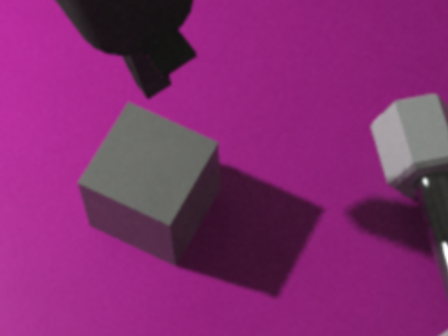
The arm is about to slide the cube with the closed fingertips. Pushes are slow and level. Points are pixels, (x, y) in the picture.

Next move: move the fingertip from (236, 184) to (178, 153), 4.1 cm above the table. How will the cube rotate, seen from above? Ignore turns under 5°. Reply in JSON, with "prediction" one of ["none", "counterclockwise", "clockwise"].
{"prediction": "counterclockwise"}
